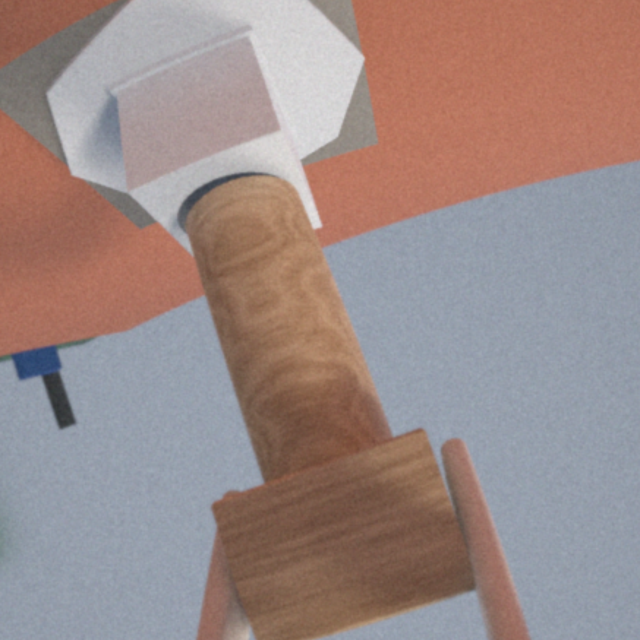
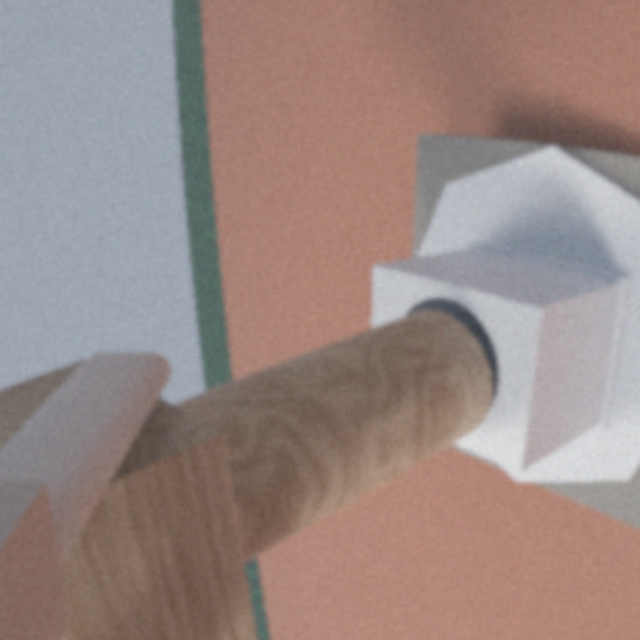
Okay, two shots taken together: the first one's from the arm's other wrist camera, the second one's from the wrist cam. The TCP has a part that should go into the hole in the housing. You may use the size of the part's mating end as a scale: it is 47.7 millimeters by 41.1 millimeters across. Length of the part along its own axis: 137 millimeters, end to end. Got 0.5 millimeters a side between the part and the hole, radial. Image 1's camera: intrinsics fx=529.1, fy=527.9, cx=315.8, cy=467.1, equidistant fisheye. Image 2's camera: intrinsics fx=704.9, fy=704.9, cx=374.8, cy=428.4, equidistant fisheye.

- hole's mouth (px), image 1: x=236, y=209
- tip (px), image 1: x=242, y=211
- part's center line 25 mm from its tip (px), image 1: x=262, y=269
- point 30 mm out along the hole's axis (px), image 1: x=253, y=280
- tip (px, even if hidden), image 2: x=440, y=373
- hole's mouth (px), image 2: x=444, y=363
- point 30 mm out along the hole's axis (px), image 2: x=376, y=387
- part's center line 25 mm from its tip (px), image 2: x=384, y=400
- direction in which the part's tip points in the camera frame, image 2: [0.70, -0.35, 0.62]
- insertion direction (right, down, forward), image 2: [0.70, -0.29, 0.65]
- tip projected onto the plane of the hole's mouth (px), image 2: x=446, y=371
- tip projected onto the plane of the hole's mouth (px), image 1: x=240, y=205
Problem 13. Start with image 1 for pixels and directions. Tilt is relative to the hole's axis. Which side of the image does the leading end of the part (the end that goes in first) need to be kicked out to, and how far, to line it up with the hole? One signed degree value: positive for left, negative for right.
-4°
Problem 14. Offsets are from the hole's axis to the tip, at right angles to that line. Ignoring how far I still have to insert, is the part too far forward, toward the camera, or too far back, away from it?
It's too far forward.
